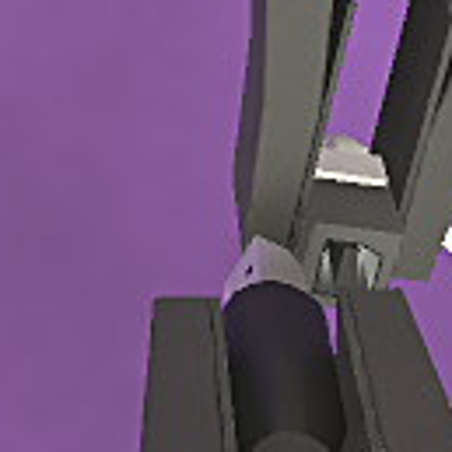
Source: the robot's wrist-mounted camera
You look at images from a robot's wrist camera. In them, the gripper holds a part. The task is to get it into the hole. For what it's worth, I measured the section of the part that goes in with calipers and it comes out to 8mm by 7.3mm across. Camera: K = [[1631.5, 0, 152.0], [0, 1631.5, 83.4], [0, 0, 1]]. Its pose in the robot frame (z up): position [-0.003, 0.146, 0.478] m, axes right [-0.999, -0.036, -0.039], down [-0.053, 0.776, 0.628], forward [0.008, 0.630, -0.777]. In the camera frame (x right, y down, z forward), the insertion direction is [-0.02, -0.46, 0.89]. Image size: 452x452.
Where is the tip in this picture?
(265, 271)
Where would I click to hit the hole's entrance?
(348, 270)
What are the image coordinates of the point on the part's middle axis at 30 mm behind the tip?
(283, 415)
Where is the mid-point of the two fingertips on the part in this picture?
(277, 379)
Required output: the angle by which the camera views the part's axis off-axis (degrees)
31 deg
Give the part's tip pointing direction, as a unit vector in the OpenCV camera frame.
[0.00, -0.41, 0.91]
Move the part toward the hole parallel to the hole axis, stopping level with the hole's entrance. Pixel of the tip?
(251, 182)
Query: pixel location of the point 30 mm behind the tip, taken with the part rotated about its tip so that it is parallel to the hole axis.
(289, 428)
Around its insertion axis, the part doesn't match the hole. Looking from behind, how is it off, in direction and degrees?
Clockwise by 18°
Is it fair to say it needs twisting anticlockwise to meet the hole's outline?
Yes
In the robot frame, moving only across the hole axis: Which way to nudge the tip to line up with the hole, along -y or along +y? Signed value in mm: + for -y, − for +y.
-13.6
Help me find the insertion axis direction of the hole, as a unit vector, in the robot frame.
[0.06, 0.20, -0.98]
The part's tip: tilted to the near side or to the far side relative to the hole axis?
Far side
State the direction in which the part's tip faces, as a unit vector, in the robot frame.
[0.03, 0.26, -0.97]
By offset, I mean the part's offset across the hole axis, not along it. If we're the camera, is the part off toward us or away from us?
toward us
